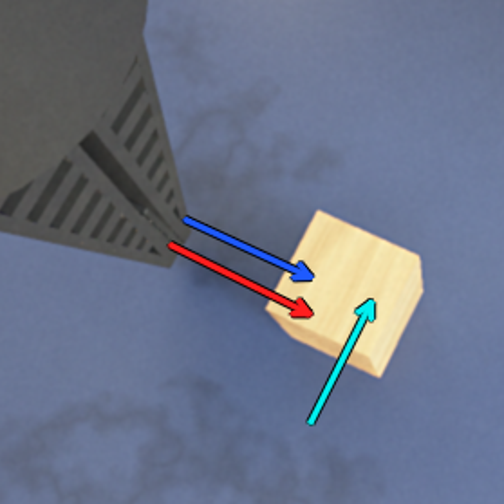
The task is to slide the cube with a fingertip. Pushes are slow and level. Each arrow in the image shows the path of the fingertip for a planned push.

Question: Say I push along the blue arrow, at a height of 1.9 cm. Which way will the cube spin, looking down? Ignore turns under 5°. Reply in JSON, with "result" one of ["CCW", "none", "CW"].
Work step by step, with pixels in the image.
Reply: The push goes from (185, 219) to (310, 277).
In the image, it goes mostly right.
The center of mass is at (350, 299). Projected to the push's height, it's at (348, 293).
The push's line passes through the center of mass.
Pushing right, through the center of mass, slides it with almost no turn.
Answer: {"result": "none"}
